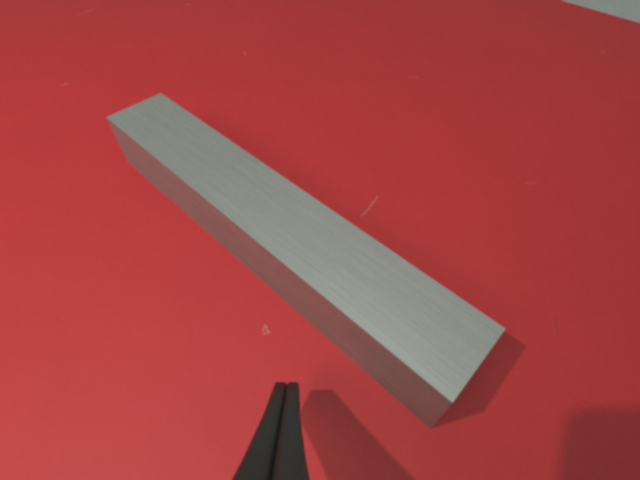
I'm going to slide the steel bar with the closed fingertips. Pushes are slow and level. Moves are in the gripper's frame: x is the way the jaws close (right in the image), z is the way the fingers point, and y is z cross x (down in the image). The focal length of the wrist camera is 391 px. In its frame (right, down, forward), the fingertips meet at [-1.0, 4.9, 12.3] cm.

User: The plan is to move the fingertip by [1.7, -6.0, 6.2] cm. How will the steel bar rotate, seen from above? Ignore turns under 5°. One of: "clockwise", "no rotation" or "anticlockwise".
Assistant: anticlockwise
